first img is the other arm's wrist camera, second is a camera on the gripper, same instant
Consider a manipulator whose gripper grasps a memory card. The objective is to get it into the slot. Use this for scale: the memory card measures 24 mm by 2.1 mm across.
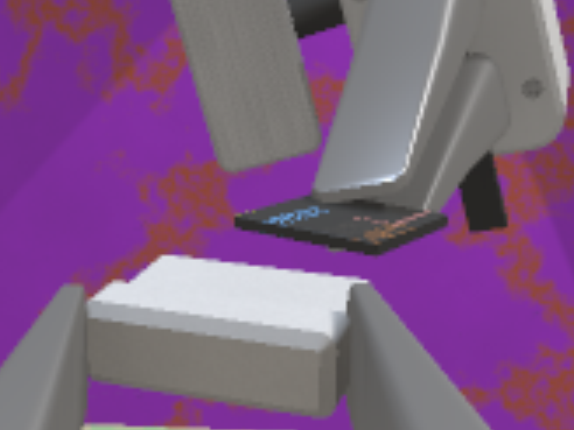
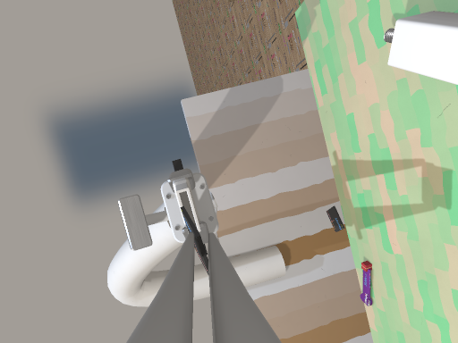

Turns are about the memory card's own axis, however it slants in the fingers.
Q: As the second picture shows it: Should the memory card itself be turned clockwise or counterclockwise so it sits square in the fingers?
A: clockwise
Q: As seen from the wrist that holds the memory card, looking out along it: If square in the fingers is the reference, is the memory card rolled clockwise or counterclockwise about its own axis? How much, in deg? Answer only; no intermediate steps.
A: counterclockwise, 15°
